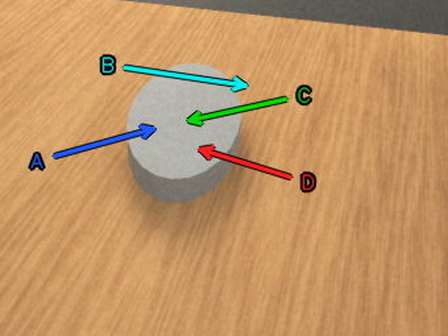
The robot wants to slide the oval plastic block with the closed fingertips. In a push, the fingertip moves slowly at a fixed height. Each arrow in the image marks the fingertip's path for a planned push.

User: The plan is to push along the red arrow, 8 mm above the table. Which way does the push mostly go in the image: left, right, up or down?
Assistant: left

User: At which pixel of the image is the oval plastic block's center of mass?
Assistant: (184, 124)

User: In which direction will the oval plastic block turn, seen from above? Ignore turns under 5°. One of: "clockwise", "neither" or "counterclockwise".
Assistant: clockwise
